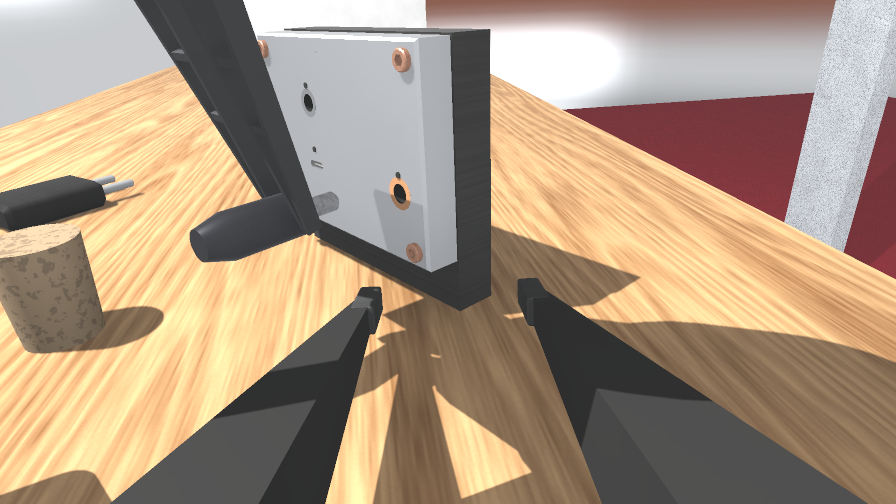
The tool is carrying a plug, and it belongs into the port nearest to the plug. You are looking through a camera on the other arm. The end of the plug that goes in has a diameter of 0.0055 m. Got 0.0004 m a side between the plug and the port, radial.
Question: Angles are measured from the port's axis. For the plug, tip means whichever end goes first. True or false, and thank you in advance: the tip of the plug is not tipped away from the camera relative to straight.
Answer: False

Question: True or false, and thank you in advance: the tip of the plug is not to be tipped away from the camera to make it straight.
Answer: True

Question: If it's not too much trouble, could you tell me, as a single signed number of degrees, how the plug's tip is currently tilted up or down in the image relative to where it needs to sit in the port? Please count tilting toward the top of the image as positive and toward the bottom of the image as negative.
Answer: +2.1°

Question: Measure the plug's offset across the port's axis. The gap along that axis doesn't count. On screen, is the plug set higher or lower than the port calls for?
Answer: higher

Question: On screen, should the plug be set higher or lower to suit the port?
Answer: lower

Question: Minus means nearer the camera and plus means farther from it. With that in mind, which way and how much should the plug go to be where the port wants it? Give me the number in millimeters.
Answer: +1 mm

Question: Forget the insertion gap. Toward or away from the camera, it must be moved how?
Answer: Away from the camera

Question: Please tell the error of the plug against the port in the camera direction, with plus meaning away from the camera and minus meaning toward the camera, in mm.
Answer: -1 mm
